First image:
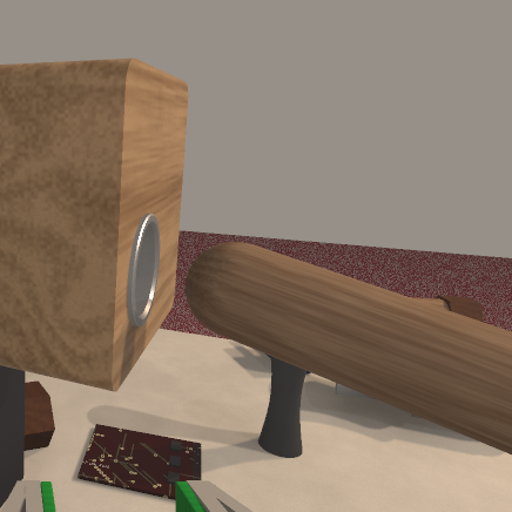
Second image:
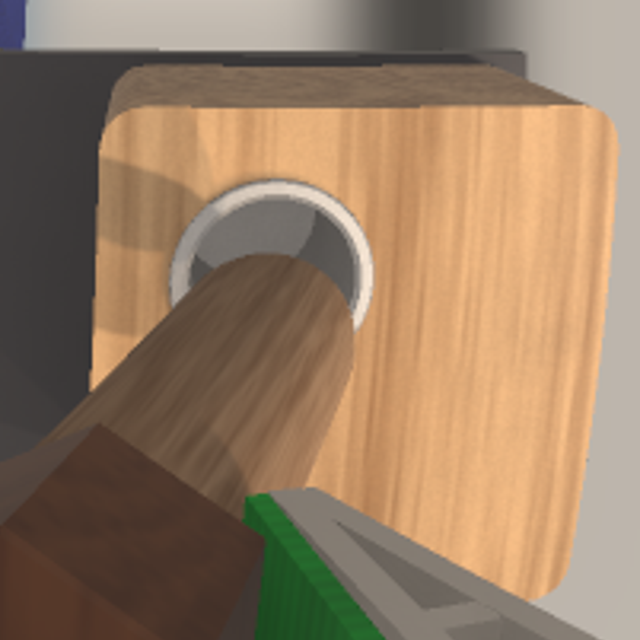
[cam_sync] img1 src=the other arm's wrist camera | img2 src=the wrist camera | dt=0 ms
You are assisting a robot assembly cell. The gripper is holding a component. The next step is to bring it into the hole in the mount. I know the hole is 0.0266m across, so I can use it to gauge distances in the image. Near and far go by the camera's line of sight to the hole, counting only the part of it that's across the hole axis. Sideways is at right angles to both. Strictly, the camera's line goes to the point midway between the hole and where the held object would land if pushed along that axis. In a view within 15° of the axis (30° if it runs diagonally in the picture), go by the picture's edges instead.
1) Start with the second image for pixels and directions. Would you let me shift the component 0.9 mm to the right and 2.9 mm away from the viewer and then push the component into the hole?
Not yet. That move goes the wrong way. Swing the component's rear end 13.5° to the right and 5.6° away from the viewer, pivoting on its tip. Move the component 0.9 mm to the right and 2.9 mm toward the viewer. Then slide it straight in.

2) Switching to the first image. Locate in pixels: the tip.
(188, 272)

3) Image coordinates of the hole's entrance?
(147, 270)

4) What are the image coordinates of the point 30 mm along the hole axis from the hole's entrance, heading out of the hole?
(262, 284)

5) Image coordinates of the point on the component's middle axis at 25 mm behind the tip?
(281, 306)

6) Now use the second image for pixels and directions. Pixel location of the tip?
(278, 321)

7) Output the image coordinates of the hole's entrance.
(272, 283)

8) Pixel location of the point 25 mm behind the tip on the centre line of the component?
(247, 371)

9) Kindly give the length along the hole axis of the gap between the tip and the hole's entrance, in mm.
10.8 mm

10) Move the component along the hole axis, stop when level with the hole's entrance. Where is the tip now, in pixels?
(272, 302)

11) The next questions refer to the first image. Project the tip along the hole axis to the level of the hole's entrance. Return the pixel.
(150, 267)

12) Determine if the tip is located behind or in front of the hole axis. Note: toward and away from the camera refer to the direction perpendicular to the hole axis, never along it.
Behind
